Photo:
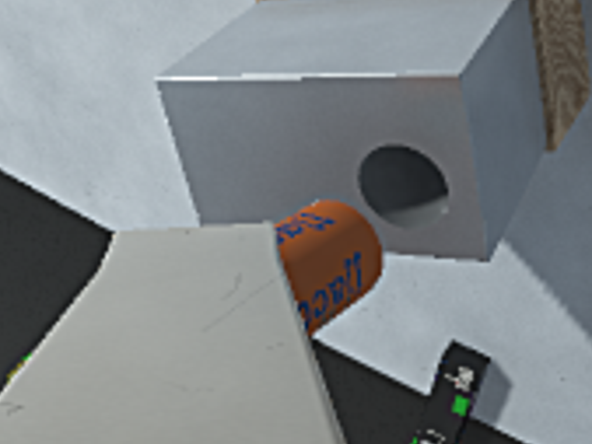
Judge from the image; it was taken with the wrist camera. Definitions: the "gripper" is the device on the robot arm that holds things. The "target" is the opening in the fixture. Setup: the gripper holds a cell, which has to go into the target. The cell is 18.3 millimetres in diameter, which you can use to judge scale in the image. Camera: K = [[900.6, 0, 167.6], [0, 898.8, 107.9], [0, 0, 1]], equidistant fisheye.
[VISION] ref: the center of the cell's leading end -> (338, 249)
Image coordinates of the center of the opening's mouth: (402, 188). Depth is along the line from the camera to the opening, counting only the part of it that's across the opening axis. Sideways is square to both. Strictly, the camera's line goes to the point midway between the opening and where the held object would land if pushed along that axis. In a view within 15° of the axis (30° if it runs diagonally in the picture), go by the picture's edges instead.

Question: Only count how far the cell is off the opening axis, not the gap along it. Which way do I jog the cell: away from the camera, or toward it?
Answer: away
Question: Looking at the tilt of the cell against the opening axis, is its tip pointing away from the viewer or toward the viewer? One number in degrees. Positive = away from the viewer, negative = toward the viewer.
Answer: 6.6
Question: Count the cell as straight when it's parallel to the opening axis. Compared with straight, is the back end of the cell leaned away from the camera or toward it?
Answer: Toward the camera
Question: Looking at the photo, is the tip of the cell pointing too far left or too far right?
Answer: It's pointing too far right.
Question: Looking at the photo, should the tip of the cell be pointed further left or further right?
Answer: It should be pointed further left.
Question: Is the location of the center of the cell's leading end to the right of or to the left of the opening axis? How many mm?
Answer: Left, 2.8 mm
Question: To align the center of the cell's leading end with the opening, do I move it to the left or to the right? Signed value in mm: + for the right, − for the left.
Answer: 2.8
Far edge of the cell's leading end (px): (313, 281)
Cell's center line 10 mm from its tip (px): (305, 270)
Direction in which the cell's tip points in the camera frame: [0.67, -0.23, 0.70]
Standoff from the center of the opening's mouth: 26.4 mm
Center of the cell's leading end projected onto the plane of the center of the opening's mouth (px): (395, 173)
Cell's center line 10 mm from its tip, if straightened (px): (312, 283)
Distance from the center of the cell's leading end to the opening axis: 3.4 mm
